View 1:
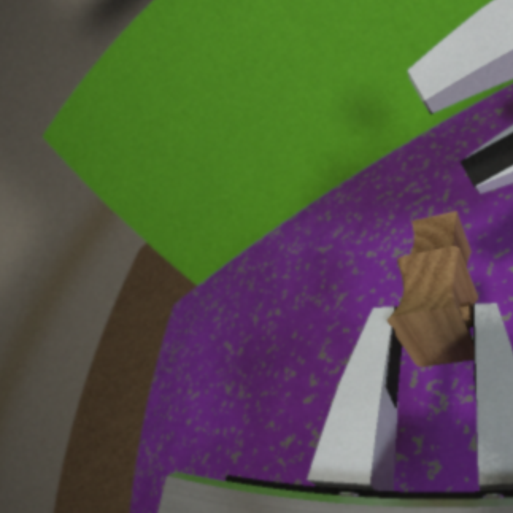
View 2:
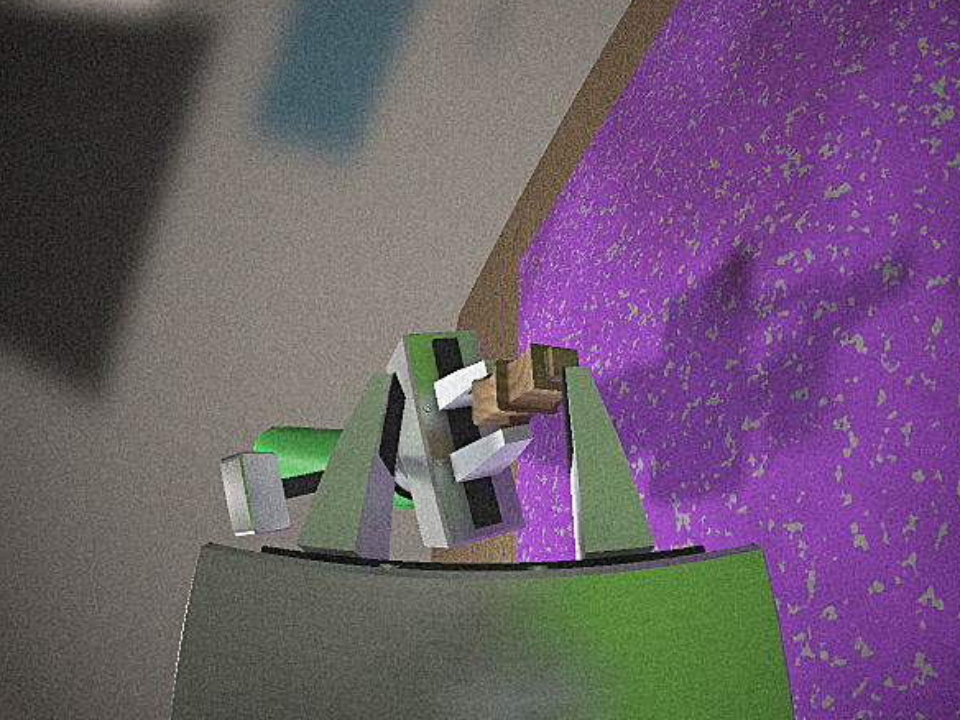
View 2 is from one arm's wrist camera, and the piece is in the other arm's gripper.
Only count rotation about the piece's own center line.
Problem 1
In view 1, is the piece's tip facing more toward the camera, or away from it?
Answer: Away
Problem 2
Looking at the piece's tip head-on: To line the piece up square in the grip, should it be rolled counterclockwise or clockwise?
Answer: Counterclockwise
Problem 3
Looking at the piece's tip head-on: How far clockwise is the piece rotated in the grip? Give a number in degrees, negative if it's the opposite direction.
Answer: 12
